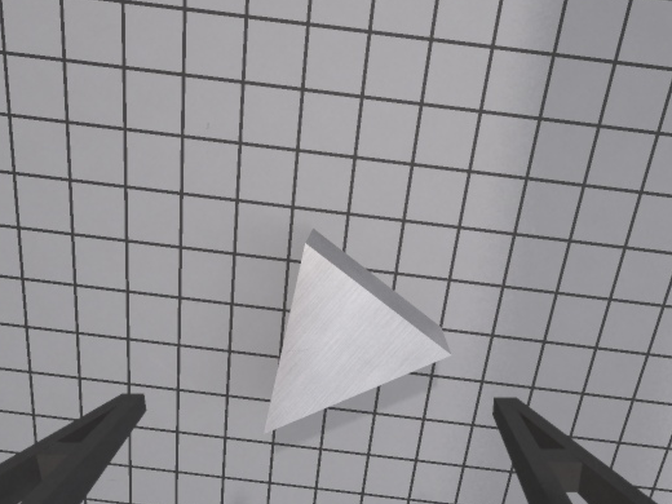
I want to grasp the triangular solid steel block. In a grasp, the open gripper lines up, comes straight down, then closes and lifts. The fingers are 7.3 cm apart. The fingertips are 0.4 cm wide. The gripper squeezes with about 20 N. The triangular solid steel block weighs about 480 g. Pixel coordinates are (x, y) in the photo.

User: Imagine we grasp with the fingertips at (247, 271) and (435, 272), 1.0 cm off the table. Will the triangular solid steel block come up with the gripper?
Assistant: No.
